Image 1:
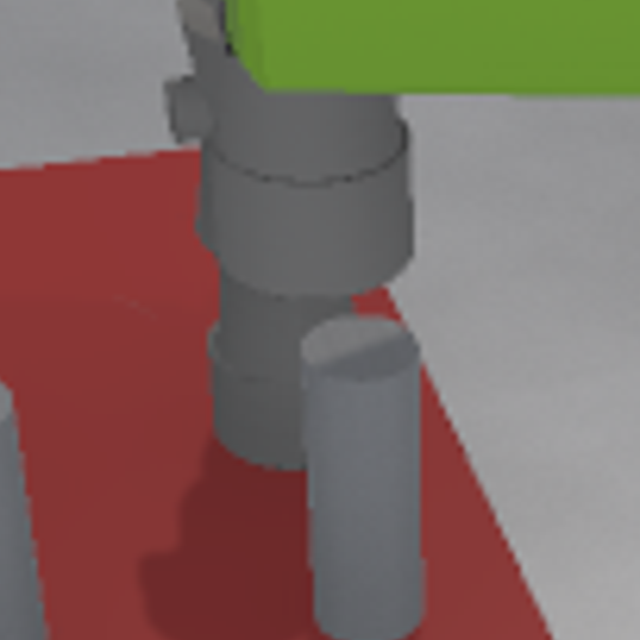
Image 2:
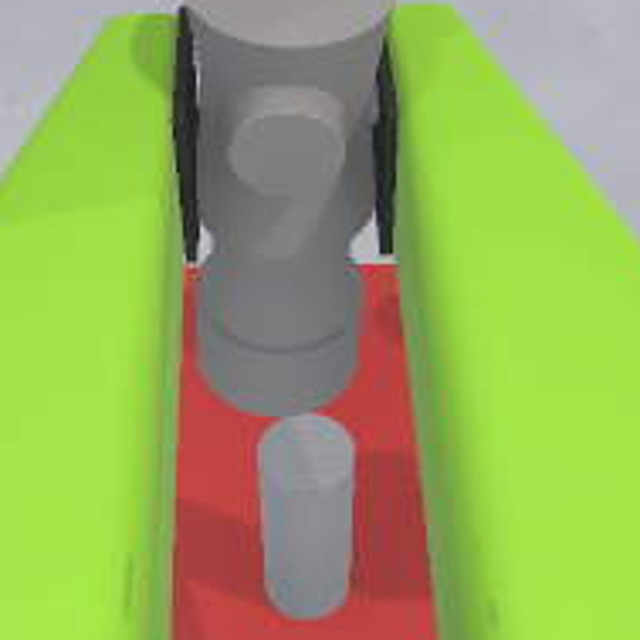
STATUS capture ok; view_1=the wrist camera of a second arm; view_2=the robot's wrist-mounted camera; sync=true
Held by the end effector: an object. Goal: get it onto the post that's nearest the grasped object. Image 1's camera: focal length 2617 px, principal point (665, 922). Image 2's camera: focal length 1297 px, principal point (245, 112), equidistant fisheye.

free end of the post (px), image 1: (359, 347)
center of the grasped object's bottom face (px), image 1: (316, 252)
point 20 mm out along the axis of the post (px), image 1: (352, 127)
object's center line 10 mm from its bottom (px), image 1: (309, 134)
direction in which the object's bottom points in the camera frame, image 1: [-0.04, 0.73, 0.68]
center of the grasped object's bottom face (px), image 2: (277, 354)
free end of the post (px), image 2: (306, 452)
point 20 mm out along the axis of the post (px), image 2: (304, 325)
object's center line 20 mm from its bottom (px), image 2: (282, 207)
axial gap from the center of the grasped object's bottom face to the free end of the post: 11.1 mm
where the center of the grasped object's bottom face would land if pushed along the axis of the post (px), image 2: (280, 421)
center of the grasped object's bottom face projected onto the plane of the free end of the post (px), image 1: (322, 372)
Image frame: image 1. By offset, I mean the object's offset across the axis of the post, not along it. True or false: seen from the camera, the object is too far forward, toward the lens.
True
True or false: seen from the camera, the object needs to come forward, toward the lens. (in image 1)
False
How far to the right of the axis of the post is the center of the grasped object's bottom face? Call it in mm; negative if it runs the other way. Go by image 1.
-3.2
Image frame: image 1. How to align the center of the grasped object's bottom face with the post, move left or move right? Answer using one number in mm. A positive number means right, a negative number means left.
3.2
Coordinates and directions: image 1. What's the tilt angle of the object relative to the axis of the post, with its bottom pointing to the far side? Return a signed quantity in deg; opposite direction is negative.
-3
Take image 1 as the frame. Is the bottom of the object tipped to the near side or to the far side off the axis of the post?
near side
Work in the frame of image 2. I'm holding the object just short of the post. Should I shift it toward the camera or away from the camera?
I should shift it toward the camera.
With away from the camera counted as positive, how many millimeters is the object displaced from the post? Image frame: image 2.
3.9 mm
